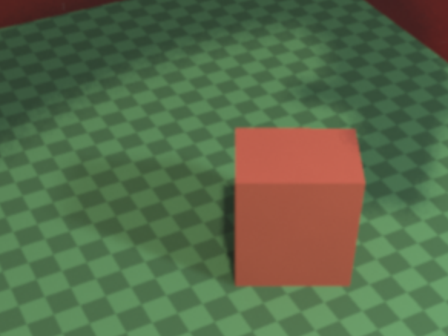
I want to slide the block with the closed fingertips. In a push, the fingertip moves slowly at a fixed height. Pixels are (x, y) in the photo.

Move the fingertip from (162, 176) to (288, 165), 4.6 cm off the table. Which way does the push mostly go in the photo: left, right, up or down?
right

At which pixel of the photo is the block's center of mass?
(293, 209)

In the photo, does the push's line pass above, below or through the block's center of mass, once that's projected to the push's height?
Above it

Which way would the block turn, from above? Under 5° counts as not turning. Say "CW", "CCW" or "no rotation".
CW
